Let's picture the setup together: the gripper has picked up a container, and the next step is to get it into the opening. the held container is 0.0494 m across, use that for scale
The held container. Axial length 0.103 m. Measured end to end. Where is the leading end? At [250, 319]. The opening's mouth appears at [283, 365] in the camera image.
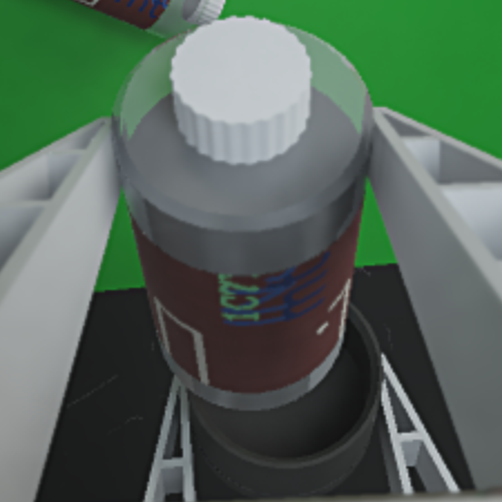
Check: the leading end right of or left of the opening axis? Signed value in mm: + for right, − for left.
-9.4
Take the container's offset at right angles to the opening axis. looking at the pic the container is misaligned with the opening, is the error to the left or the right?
to the left
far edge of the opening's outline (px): [285, 286]
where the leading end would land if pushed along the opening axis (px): [251, 363]
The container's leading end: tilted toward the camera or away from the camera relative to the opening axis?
away
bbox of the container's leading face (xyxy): [165, 243, 336, 405]
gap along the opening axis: 27.2 mm
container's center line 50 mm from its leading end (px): [247, 222]
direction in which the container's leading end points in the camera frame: [0.01, 0.64, 0.77]
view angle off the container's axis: 24°
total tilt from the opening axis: 3°
